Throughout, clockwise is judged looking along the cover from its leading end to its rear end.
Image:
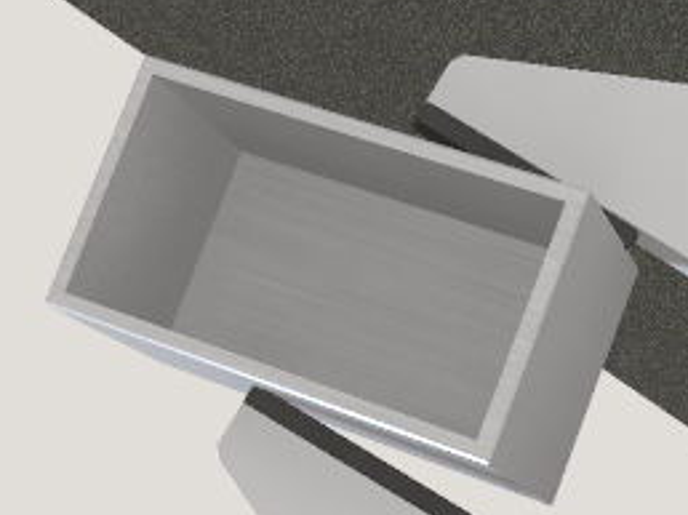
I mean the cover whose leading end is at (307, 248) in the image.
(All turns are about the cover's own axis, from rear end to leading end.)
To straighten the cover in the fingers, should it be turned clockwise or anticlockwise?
clockwise

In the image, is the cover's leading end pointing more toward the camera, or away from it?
toward
